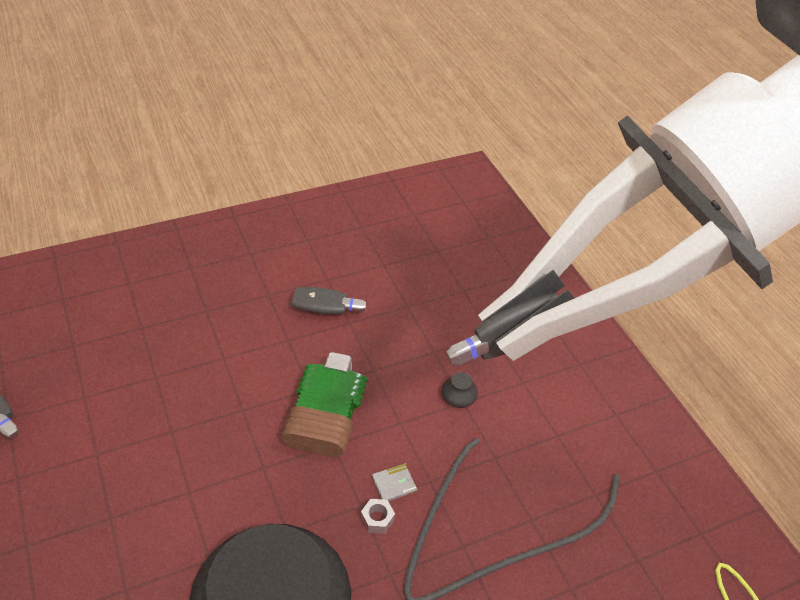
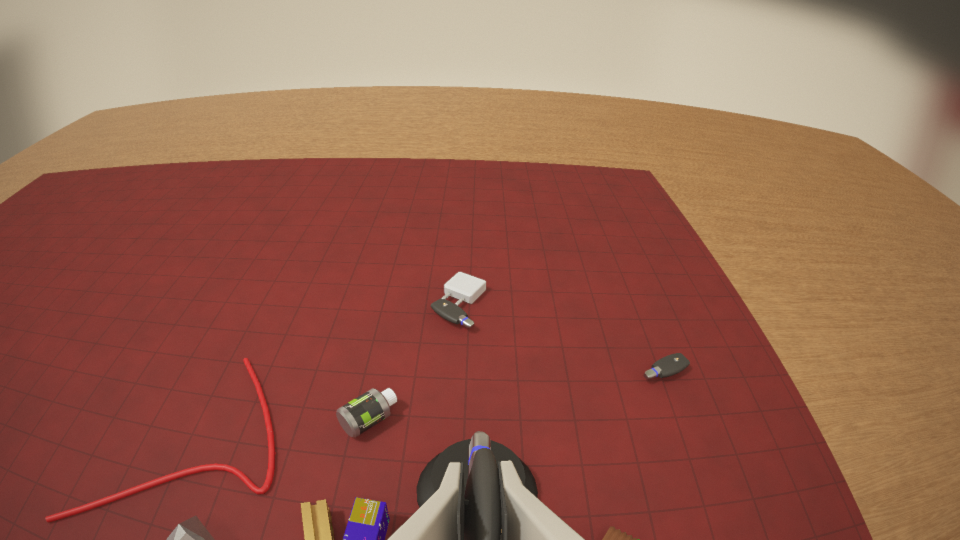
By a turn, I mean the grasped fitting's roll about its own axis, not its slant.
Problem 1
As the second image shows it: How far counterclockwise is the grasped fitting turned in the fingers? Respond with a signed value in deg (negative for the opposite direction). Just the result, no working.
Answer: -15
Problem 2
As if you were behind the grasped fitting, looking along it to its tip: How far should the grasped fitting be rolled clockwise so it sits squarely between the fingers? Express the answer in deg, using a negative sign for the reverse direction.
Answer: -15
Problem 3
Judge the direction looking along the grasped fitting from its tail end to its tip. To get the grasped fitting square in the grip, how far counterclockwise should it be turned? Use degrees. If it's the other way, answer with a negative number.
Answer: 15
